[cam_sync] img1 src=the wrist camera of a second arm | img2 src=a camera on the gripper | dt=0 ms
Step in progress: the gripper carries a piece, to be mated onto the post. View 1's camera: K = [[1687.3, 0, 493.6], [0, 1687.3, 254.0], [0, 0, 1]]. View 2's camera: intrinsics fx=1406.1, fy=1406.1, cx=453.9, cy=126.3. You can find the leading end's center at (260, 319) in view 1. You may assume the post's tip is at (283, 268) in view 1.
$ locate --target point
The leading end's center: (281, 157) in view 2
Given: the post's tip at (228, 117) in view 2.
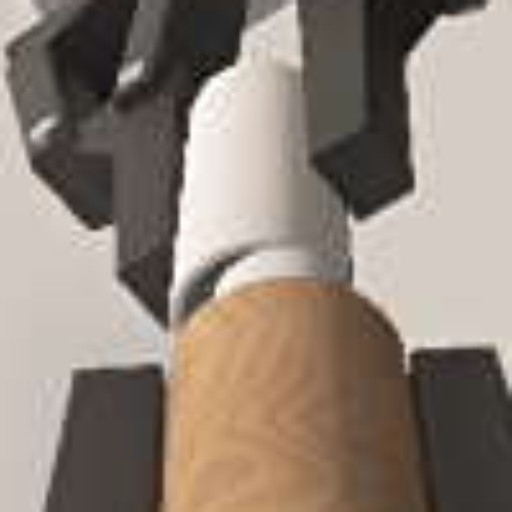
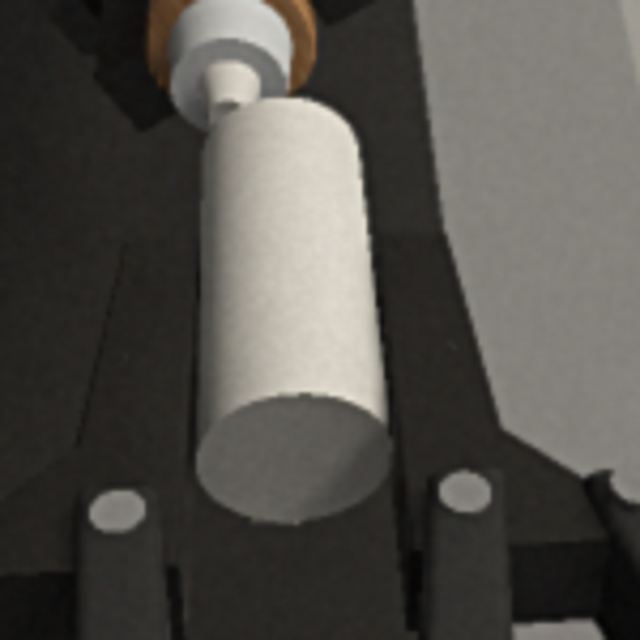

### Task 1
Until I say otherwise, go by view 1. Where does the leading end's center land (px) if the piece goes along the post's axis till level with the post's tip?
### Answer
(261, 328)
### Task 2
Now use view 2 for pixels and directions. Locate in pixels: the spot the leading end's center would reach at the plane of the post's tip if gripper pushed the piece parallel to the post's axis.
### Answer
(280, 149)
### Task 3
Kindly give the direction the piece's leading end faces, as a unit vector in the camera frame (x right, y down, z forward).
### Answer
[-0.13, -0.61, 0.78]
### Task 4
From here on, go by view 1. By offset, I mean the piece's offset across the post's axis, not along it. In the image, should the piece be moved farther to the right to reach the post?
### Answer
Yes
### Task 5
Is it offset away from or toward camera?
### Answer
Away
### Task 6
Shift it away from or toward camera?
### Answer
Toward
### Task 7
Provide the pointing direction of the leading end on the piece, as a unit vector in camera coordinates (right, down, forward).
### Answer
[0.11, 0.50, -0.86]
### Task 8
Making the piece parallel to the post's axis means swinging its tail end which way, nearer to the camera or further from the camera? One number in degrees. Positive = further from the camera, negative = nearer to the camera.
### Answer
-4
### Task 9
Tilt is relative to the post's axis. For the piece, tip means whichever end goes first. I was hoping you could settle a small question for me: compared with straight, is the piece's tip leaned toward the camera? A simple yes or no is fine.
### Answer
Yes
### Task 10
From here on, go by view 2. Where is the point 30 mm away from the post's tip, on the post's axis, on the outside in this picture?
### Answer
(221, 274)
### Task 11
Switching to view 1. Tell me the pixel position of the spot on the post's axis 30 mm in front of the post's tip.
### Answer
(276, 123)
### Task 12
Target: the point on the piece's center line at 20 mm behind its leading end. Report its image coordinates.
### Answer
(262, 227)
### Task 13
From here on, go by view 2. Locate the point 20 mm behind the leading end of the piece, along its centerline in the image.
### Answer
(286, 270)
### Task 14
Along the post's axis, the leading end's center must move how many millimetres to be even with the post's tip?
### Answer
2 mm
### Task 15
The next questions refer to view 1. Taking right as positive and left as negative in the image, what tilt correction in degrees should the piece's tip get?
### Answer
2°
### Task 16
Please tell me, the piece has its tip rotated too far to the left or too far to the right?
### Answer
Too far to the left.
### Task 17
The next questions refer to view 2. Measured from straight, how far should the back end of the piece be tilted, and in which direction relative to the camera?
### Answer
4°, toward the camera
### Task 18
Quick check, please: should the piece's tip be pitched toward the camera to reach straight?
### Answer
No
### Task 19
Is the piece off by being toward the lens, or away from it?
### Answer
Away from the lens, 5 mm.
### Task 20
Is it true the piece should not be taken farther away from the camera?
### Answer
Yes
